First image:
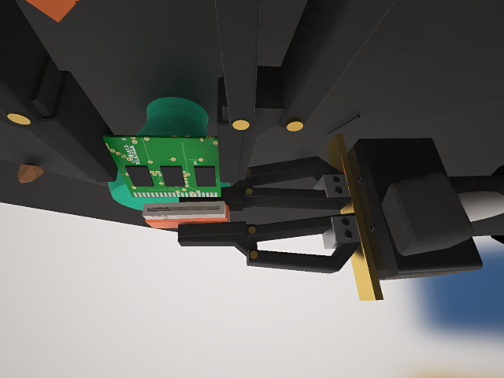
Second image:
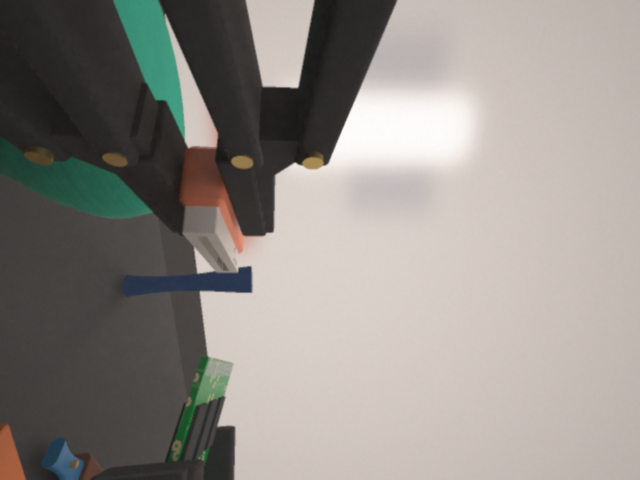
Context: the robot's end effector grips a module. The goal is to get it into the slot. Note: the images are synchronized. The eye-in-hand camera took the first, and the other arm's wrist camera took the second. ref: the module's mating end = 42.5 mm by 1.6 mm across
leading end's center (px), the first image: [177, 195]
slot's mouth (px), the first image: [183, 208]
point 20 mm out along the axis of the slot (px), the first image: [174, 196]
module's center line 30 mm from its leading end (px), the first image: [166, 152]
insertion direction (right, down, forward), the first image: [0.00, 0.40, 0.92]
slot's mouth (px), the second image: [216, 257]
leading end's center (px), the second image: [221, 359]
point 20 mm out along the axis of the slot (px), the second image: [211, 322]
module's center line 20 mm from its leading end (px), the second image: [196, 441]
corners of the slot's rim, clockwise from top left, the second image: [196, 236], [206, 236], [229, 271], [222, 270]
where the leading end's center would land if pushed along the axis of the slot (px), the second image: [228, 253]
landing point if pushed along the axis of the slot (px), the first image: [190, 215]

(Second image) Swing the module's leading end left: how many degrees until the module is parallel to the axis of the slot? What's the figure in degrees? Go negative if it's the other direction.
14

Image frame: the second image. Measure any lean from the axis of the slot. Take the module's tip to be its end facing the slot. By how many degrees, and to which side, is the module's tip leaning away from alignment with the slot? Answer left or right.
14 degrees, right

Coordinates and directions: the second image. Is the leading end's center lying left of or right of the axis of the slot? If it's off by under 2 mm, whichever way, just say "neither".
right

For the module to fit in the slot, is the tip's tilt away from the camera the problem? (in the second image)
Yes

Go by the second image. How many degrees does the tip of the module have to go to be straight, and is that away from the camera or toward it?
2°, toward the camera

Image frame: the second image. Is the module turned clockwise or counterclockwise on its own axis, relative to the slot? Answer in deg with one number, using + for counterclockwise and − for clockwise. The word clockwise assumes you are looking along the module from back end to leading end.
1

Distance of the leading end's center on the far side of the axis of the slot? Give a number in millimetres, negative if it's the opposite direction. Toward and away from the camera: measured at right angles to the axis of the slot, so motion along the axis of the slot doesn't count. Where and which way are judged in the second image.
-5

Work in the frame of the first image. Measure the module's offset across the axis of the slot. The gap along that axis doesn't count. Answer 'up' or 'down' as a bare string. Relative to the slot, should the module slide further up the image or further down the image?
up

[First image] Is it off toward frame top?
No

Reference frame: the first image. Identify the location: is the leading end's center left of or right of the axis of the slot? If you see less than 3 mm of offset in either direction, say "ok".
right

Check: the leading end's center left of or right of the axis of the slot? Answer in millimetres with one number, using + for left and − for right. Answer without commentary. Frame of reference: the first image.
-5
